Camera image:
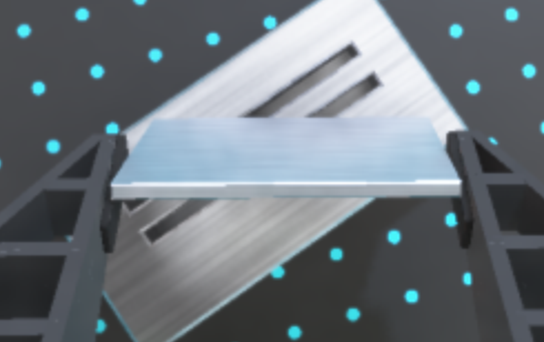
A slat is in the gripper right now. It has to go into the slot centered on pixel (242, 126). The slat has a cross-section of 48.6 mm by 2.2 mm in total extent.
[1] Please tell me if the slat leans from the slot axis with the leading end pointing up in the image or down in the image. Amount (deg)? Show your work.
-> Leading end at (291, 123)
30 mm back along its center line: (287, 173)
If it were straight, that would be at (291, 118)
The difference has a component of 54.9 px down in the image
At about 6.87 px/mm, that's 54.9 / 6.87 = 8.0 mm
Its rear end leans asin(8.0 / 30) = 15° that way, so its leading end points up in the image
Answer: Up, 15°

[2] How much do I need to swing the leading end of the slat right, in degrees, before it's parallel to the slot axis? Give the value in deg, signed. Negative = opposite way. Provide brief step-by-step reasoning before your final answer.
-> Leading end at (291, 123)
30 mm back along its center line: (287, 173)
If it were straight, that would be at (291, 118)
The difference has a component of 3.7 px left
At about 6.82 px/mm, that's 3.7 / 6.82 = 0.5 mm
Its rear end leans asin(0.5 / 30) = 1° that way, so its leading end points right
Answer: -1

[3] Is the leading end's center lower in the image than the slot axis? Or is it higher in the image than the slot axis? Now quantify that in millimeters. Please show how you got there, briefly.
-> Leading end at (291, 123), slot at (242, 126)
Gap along the axis ≈ 0.9 mm
Pushed straight in, it lands at (291, 123)
Its miss has a component of 2.8 px up in the image
Scale that way ≈ 5.66 px/mm
Offset = 2.8 / 5.66 = 0.5 mm
Answer: Higher, 0.5 mm

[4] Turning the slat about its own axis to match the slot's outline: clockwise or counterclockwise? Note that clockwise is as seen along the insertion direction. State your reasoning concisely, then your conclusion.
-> Across its leading end, its midline runs from (153, 124) to (428, 122)
Matched to the slot, that would run from (179, 198) to (405, 46)
So it's rolled about 34° clockwise
Answer: Counterclockwise
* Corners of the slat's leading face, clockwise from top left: (153, 118), (428, 116), (428, 128), (154, 130)
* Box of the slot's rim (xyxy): [121, 42, 359, 212]
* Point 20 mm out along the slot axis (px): (235, 123)
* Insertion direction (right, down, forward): [-0.04, 0.13, 0.99]
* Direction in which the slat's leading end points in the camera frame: [-0.02, -0.14, 0.99]
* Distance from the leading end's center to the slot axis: 8.8 mm
